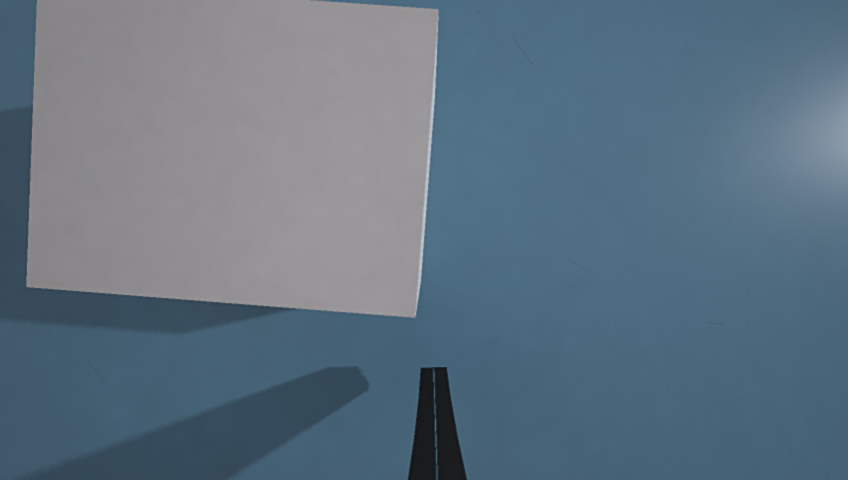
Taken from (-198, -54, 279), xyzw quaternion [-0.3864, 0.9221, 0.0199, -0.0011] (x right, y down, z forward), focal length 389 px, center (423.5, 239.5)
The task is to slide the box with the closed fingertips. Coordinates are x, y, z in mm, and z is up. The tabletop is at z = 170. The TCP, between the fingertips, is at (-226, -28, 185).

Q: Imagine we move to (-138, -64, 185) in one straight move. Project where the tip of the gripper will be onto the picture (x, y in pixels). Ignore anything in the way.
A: (283, 12)

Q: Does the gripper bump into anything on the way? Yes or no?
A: Yes

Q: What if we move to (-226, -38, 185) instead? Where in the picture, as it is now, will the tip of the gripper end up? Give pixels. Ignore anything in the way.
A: (462, 349)
